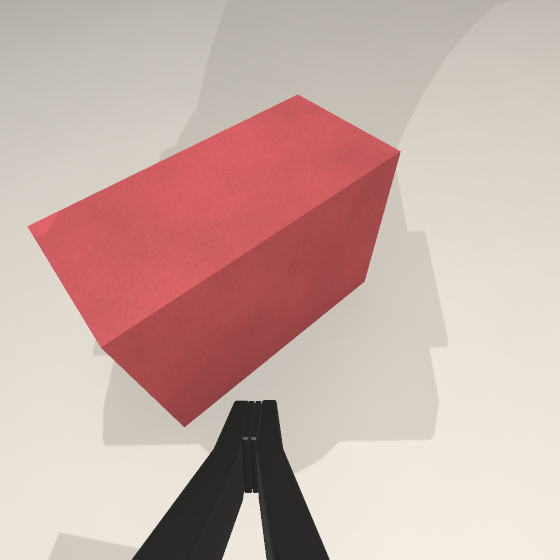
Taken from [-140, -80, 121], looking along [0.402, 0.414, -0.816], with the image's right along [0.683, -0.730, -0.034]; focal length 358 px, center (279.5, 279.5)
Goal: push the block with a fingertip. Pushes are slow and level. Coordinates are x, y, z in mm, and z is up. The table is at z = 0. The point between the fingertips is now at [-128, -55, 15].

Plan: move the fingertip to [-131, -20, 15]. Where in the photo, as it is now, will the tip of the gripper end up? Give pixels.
[173, 353]

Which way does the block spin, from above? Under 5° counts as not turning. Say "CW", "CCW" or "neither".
CW

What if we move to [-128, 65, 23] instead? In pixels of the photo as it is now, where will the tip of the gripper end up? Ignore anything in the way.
[45, 208]
